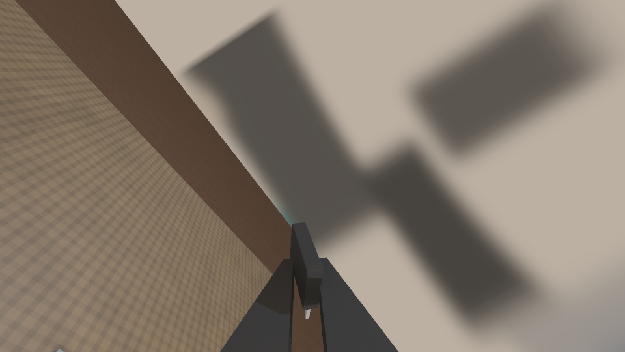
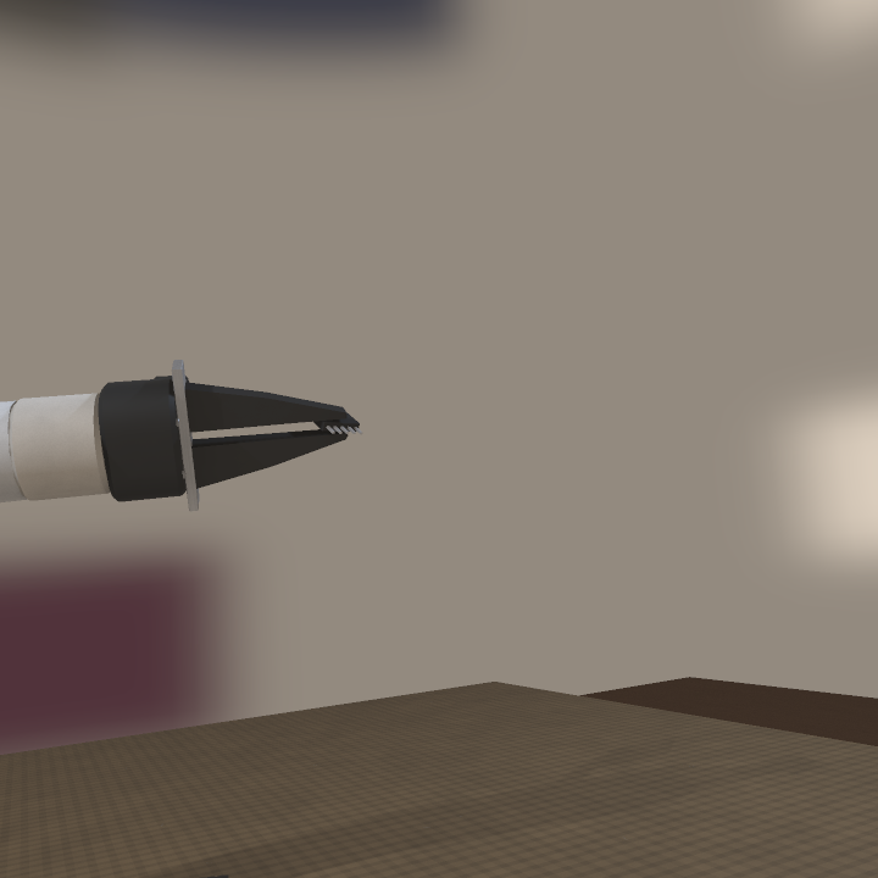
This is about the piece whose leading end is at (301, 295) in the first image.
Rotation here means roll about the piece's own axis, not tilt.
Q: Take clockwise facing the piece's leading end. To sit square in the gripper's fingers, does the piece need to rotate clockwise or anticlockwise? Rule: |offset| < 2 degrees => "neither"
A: anticlockwise
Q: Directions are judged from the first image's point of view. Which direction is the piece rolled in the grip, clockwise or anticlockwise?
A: anticlockwise
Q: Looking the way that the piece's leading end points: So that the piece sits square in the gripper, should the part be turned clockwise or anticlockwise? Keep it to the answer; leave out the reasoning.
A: clockwise
